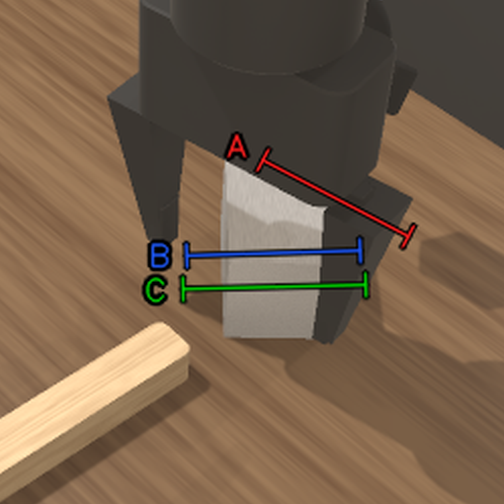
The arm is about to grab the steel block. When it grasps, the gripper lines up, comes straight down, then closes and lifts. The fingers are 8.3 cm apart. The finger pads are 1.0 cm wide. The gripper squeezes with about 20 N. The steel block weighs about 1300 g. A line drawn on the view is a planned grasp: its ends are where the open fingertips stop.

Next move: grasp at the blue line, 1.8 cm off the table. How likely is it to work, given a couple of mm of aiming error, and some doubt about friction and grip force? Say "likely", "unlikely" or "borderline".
likely
